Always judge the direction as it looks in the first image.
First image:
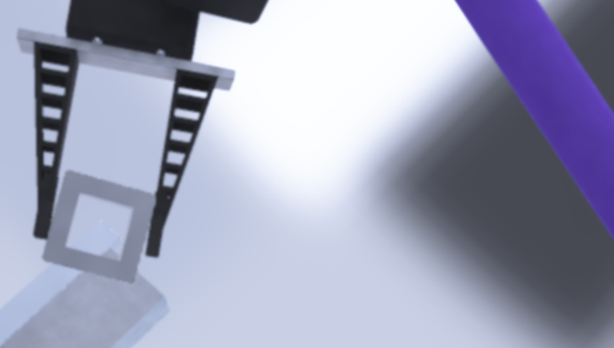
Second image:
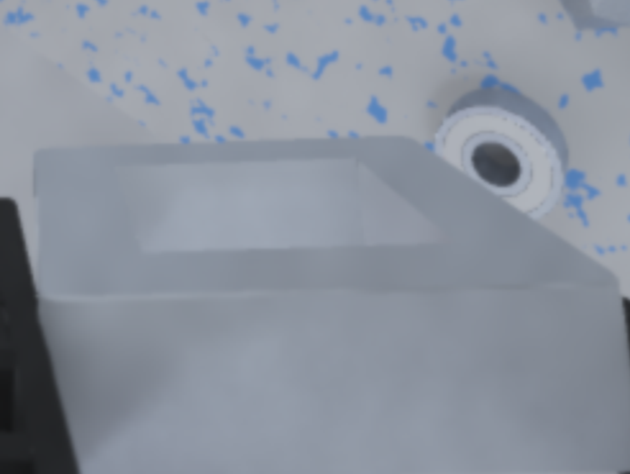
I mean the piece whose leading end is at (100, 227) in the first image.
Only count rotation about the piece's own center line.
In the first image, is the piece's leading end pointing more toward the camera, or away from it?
toward
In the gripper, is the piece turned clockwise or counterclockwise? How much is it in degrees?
clockwise, 6°
